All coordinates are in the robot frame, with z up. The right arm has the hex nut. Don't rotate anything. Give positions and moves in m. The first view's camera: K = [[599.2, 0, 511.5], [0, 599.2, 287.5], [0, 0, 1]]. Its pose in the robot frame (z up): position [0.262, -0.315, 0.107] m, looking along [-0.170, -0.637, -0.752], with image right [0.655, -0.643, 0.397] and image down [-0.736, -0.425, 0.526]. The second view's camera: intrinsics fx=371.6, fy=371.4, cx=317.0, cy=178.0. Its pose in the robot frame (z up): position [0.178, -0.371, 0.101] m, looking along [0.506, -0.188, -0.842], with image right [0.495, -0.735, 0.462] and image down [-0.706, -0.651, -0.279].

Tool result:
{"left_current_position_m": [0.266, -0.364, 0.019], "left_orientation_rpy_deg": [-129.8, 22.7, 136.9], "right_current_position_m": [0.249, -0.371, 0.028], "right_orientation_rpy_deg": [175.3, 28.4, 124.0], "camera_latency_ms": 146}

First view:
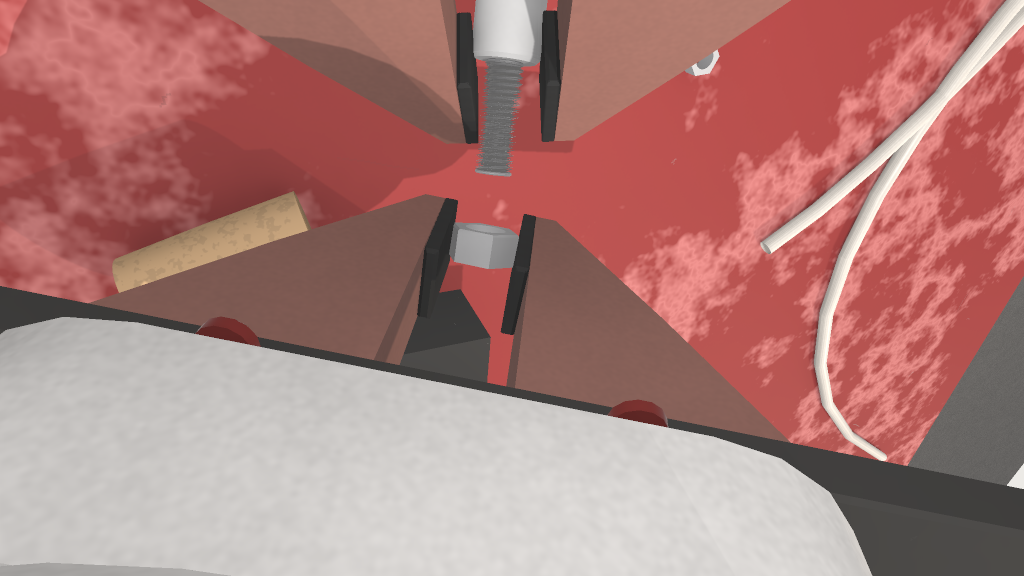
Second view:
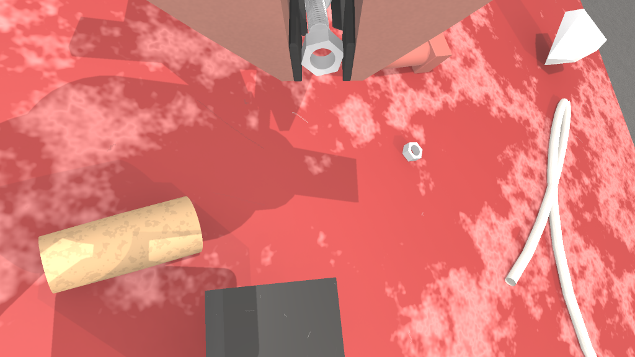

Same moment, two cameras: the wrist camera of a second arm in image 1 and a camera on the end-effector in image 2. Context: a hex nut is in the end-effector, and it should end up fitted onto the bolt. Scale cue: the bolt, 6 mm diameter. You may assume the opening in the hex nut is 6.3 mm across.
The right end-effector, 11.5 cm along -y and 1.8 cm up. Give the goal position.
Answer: [0.249, -0.486, 0.046]
